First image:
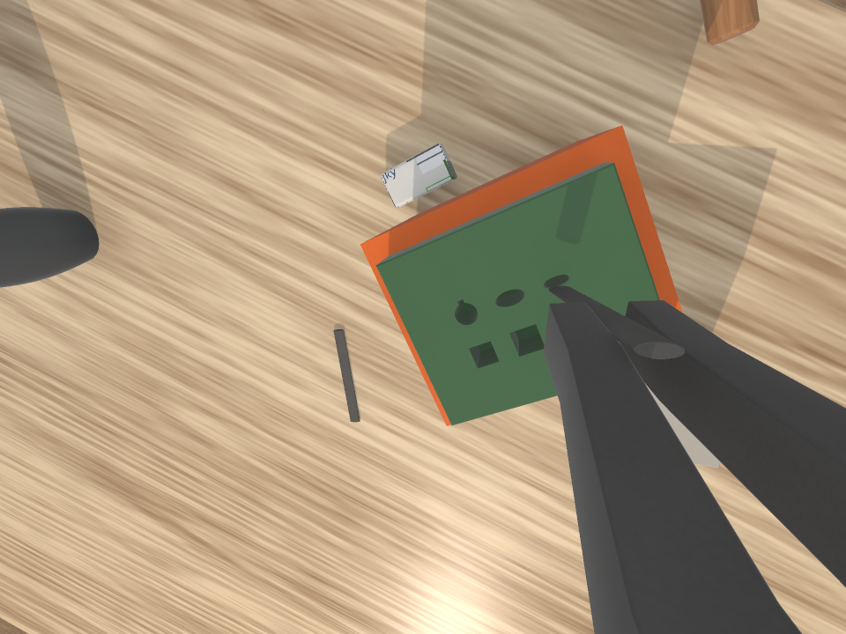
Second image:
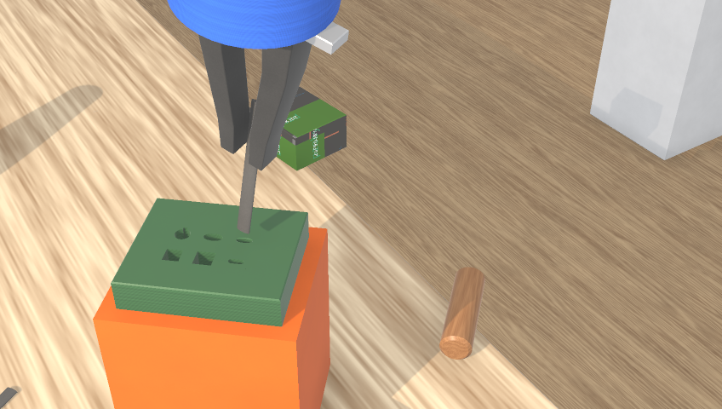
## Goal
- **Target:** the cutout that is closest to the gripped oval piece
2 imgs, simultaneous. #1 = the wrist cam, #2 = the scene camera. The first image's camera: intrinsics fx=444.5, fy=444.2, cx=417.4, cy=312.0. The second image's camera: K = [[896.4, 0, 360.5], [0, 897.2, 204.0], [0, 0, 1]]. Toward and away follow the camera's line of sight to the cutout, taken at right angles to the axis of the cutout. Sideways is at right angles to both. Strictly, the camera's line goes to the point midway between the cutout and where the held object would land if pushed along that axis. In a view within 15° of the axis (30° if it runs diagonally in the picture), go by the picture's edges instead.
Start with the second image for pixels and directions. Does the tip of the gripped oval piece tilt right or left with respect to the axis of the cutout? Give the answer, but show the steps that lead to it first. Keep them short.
Tip at (243, 230)
30 mm back along its center line: (248, 183)
If it were straight, that would be at (239, 185)
The difference has a component of 9.9 px right
At about 1.95 px/mm, that's 9.9 / 1.95 = 5.1 mm
Its tail end leans asin(5.1 / 30) = 10° that way, so its tip points left
Answer: Left

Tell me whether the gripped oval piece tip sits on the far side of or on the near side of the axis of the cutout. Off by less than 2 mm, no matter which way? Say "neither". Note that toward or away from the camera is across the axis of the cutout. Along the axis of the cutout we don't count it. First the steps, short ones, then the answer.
The second image: tip at (243, 230), cutout at (244, 240)
The first image: tip at (560, 290), cutout at (556, 281)
Let g be the gap along the axis, d the offset away from the second image's camera, and s the offset to the right in the second image
s ≈ -0.1 mm
In the second image it looks 5.2 mm out along the axis: 0.77 g + 0.63 d = 5.2
In the first image it looks 3.3 mm out along the axis: 0.26 g - 0.91 d - 0.32 s = 3.3
Solving: g = 7.9 mm, d = -1.3 mm
Answer: neither

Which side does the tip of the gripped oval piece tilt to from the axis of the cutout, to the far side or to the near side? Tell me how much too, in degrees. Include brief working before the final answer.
If it were straight, the gripped oval piece would be seen about 51° from end-on
It's seen about 54° from end-on
Its tail end leans 54 - 51 = 3° to the far side, so its tip points to the near side
Answer: Near side, 3°

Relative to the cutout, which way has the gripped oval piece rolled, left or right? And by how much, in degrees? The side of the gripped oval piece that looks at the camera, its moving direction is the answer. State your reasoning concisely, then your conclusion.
Across its tip, its midline runs from (237, 227) to (249, 233)
Matched to the cutout, that would run from (235, 228) to (250, 232)
So it's rolled about 24° left
Answer: Left, 24°
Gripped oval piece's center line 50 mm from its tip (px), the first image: (607, 318)
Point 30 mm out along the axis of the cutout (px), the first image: (565, 306)
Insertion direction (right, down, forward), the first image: [0.20, -0.31, 0.93]
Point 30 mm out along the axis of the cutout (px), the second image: (240, 196)
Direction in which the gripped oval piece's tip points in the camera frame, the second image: [-0.17, 0.82, 0.54]
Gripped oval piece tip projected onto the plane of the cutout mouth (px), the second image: (244, 241)
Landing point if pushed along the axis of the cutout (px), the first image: (558, 284)
